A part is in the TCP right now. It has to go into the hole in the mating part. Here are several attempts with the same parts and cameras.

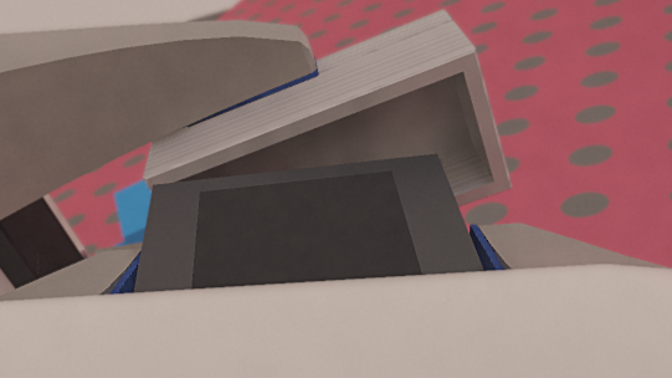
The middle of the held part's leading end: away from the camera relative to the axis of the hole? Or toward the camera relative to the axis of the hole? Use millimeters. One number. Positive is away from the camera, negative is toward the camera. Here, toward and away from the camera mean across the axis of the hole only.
2.6

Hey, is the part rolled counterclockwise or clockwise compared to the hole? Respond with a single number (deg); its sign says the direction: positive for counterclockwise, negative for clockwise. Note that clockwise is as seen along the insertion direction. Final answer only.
-16

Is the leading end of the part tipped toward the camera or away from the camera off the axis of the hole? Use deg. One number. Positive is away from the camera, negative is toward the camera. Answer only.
-5

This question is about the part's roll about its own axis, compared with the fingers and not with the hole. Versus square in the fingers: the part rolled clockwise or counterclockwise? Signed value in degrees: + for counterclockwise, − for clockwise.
0
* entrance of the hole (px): (330,183)
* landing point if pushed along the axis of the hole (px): (297,202)

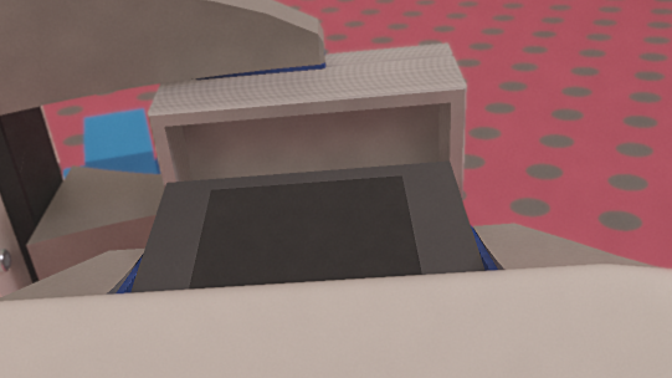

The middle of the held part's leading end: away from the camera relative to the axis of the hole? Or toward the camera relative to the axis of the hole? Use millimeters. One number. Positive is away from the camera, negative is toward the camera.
0.0

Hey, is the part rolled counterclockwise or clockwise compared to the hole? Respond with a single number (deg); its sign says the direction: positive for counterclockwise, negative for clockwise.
0

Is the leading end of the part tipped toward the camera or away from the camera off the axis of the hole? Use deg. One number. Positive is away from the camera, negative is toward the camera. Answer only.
0

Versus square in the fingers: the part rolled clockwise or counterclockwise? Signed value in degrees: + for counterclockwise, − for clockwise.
0
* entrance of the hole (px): (310,166)
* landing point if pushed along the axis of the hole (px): (310,166)

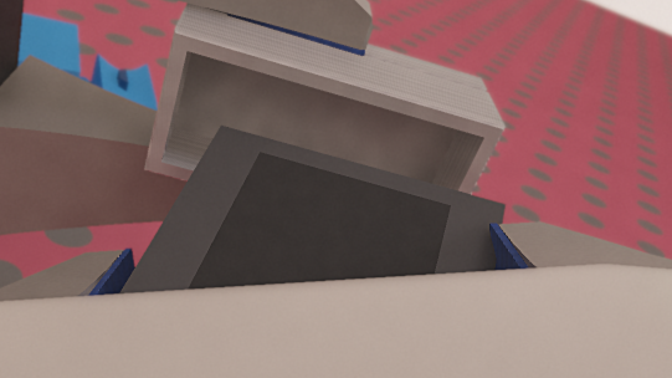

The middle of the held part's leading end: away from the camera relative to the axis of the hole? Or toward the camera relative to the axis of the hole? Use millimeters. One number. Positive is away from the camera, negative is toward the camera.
4.5

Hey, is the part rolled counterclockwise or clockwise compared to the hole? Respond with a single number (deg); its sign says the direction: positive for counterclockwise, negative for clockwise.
9

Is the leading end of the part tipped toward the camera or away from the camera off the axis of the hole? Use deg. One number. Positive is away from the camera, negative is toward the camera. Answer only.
-12

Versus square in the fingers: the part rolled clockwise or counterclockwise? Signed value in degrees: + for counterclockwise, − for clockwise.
-11
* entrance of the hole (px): (319,150)
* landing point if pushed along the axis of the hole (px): (351,170)

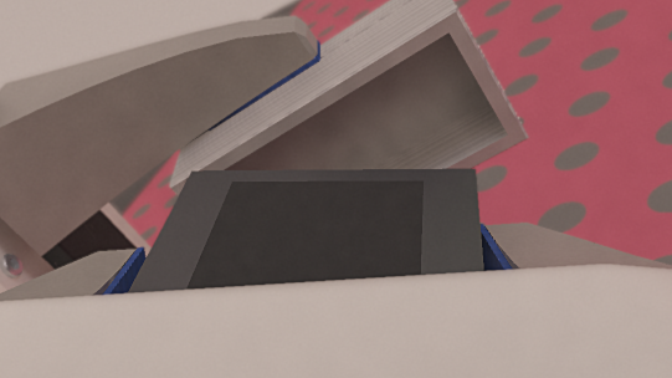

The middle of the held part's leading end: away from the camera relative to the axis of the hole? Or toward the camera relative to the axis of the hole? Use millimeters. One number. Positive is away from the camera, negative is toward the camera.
4.6

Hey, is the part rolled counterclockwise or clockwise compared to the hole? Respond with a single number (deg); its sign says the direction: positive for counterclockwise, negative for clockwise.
-29

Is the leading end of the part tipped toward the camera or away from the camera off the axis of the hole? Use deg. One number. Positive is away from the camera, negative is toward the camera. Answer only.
-1

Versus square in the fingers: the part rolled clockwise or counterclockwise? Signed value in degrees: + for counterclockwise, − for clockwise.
0
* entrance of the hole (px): (343,163)
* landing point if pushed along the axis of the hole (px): (331,186)

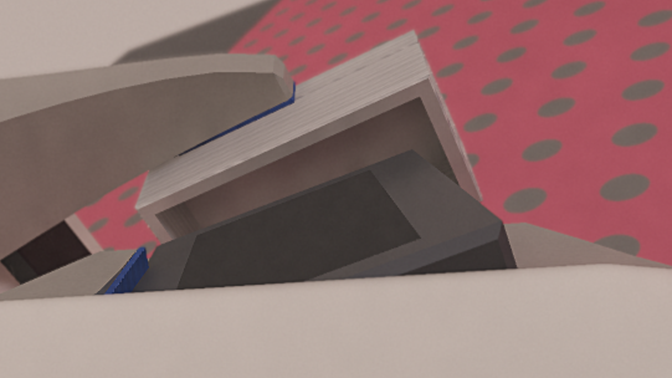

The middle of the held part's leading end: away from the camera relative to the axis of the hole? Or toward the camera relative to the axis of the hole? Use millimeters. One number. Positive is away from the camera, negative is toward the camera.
2.4

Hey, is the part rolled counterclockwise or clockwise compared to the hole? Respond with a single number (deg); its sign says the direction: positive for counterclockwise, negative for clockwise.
-6

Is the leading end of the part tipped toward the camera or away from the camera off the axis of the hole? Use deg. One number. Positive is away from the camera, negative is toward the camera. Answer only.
19

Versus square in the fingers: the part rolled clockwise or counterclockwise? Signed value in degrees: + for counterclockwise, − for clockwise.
16
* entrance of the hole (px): (306,205)
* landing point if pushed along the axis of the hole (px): (299,216)

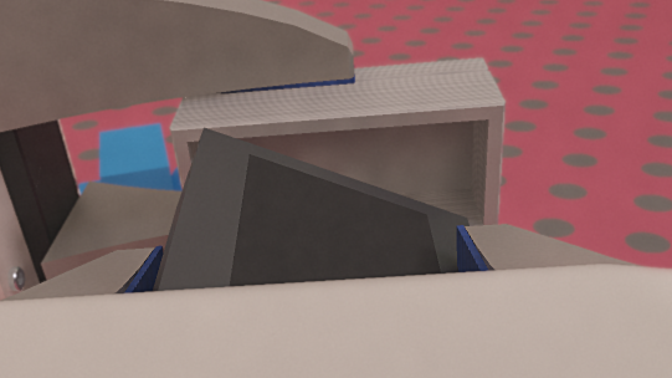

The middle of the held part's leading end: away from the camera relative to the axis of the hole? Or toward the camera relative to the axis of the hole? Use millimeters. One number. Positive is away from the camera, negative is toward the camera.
0.1

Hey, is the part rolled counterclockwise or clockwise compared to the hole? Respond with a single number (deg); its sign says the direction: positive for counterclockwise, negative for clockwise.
-26

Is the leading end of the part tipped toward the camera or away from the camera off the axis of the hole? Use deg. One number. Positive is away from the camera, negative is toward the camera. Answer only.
-1

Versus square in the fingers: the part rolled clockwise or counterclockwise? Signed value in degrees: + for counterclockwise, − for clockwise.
-26
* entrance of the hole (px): (338,184)
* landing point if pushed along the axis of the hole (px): (321,185)

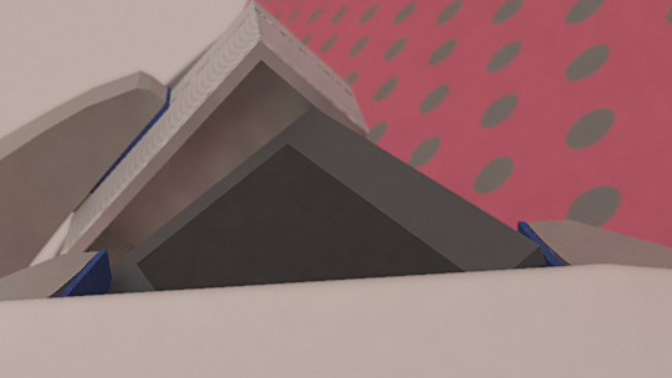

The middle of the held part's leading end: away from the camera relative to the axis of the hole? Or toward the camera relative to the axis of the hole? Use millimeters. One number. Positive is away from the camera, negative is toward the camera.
-2.2

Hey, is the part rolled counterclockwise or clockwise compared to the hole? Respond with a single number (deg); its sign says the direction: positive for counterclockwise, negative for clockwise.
-20

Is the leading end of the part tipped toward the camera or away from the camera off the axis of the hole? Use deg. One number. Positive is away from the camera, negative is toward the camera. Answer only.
3

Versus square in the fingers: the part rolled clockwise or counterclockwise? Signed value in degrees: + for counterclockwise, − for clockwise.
21
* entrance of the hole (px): (209,197)
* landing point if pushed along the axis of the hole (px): (221,187)
